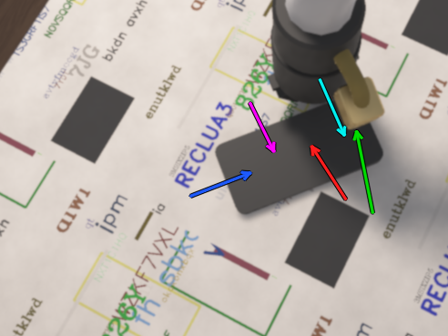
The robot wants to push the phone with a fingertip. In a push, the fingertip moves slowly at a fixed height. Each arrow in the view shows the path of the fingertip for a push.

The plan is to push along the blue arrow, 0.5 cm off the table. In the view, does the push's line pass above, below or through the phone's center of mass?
Through it

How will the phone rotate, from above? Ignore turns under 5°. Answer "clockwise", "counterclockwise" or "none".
none
